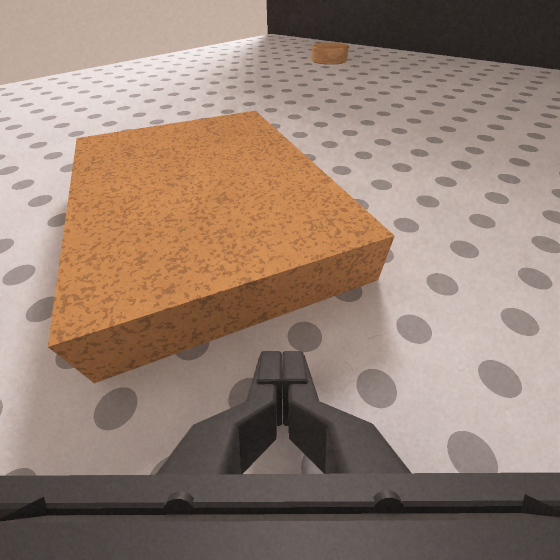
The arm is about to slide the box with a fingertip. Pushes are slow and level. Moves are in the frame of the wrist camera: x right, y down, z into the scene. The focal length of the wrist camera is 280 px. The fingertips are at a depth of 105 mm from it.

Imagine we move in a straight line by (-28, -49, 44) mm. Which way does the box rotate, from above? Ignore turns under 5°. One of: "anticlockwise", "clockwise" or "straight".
straight
